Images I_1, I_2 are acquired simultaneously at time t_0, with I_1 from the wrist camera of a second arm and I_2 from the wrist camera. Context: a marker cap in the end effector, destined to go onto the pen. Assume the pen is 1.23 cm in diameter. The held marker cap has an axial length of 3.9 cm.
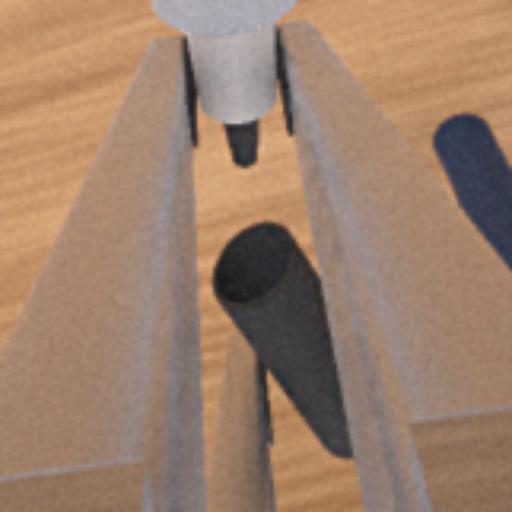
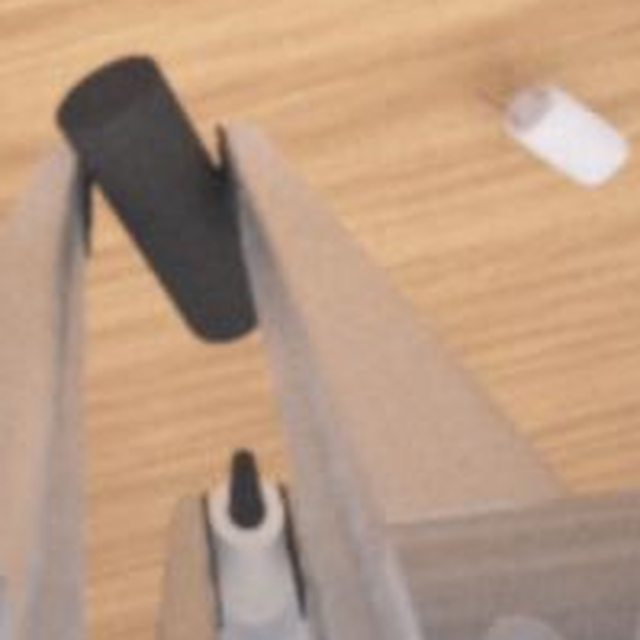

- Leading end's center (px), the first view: [252, 263]
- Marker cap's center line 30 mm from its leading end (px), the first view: [331, 377]
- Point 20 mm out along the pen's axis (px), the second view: [236, 358]
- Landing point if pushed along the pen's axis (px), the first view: [237, 133]
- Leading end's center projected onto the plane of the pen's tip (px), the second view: [241, 426]
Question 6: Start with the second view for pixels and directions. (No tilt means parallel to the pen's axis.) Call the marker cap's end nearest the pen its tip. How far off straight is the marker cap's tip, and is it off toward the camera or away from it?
2°, away from the camera
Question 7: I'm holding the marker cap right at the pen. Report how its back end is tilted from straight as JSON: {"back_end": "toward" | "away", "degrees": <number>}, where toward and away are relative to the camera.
{"back_end": "toward", "degrees": 2}
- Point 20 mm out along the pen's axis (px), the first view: [257, 264]
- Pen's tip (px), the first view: [245, 158]
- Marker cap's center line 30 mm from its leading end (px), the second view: [138, 144]
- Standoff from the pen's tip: 25.5 mm
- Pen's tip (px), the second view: [243, 460]
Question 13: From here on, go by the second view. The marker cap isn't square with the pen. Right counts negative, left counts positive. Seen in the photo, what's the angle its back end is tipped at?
22°
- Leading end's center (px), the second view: [232, 298]
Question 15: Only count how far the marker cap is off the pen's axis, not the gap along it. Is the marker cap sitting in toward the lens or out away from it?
out
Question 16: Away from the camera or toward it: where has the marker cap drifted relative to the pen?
Away from it
